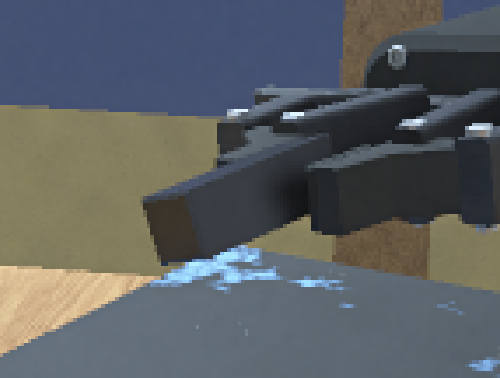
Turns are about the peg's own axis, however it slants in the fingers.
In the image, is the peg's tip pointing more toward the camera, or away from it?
toward

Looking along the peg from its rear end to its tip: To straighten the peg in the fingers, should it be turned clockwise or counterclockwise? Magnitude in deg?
counterclockwise, 12°
